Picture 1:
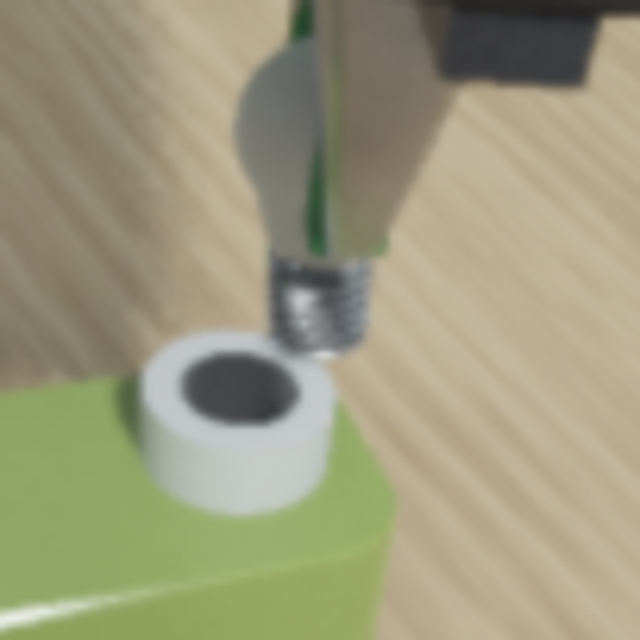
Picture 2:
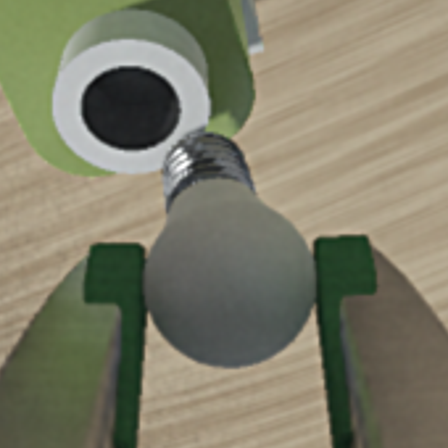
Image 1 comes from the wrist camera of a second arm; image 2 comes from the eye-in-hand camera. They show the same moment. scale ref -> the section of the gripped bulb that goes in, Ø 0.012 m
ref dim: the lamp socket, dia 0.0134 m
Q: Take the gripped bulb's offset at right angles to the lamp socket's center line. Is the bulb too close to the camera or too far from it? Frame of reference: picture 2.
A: Too far
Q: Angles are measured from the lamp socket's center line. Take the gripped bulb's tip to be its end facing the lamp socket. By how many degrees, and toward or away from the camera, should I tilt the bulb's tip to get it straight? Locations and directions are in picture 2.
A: 3 degrees, toward the camera.
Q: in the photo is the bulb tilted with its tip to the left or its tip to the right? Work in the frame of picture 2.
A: left
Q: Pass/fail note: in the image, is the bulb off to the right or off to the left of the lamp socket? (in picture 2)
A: Off to the right
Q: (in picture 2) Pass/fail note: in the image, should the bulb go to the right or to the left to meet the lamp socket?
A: To the left
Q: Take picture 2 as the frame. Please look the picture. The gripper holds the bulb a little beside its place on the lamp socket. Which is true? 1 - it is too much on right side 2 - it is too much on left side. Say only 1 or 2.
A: 1
